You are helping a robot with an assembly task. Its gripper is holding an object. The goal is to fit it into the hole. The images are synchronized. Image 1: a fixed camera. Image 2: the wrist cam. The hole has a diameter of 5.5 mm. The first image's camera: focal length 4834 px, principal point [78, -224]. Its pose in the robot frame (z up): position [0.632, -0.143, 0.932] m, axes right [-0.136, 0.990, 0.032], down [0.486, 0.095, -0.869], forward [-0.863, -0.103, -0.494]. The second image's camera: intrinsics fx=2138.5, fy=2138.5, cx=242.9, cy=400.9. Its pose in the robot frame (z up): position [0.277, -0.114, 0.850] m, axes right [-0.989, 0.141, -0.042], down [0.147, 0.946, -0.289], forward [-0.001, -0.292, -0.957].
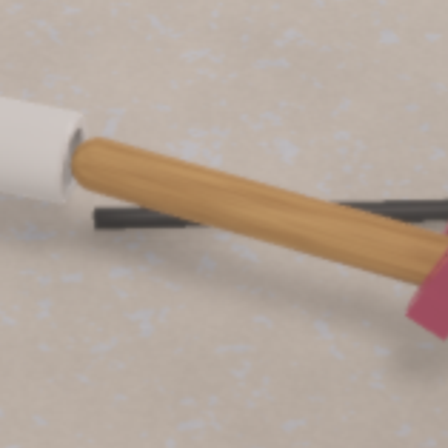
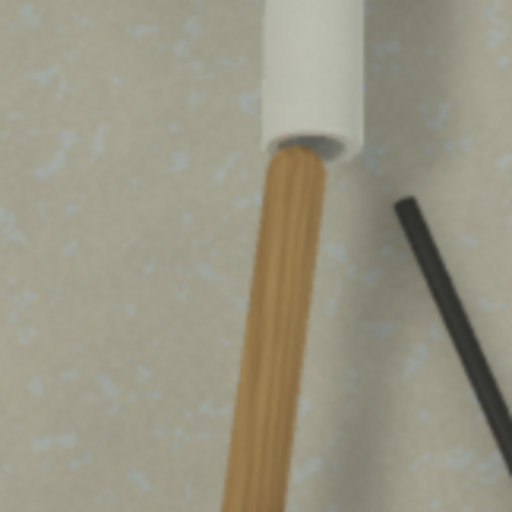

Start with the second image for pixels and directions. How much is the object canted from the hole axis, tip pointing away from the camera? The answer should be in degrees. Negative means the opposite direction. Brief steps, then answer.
If it were straight, the object would be seen about 66° from end-on
It's seen about 68° from end-on
Its back end leans 68 - 66 = 2° further from the camera, so its tip points nearer to the camera
=> -2
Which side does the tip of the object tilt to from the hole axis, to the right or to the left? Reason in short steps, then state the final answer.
Tip at [299, 148]
20 mm back along its center line: [270, 375]
If it were straight, that would be at [295, 375]
The difference has a component of 25.2 px to the left
At about 12.29 px/mm, that's 25.2 / 12.29 = 2.1 mm
Its back end leans asin(2.1 / 20) = 6° that way, so its tip points to the right
=> right
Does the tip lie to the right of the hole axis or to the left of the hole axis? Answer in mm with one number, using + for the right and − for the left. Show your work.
Tip at [299, 148], hole at [311, 149]
Gap along the axis ≈ 0.2 mm
Pushed straight in, it lands at [299, 145]
Its miss has a component of 12.1 px to the left
Scale that way ≈ 11.89 px/mm
Offset = 12.1 / 11.89 = 1.0 mm
=> -1.0
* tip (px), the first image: [73, 157]
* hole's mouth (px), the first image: [74, 158]
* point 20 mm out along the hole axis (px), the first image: [284, 201]
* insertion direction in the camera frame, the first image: [-0.95, -0.17, 0.25]
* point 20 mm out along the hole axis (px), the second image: [308, 375]
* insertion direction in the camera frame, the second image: [0.03, -0.96, 0.29]
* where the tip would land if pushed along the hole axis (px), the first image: [71, 157]
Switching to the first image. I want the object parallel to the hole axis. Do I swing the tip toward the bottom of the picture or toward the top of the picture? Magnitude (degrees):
down, 4°
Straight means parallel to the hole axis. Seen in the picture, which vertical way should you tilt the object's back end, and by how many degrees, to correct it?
Up, 4°
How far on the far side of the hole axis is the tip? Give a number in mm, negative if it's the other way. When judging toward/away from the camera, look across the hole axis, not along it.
-1.3
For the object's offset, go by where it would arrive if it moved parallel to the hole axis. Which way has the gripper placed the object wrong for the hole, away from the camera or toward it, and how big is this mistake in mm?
Toward the camera, 1.3 mm.
